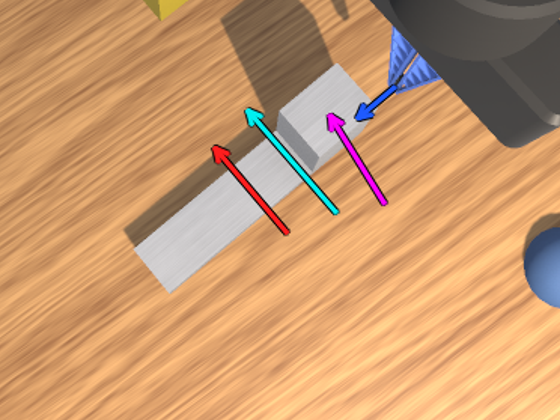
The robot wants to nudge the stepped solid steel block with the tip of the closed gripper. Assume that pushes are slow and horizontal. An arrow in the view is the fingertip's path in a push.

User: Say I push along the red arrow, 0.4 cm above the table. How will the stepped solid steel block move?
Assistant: It slides, and turns clockwise by about 45° (seen from above).
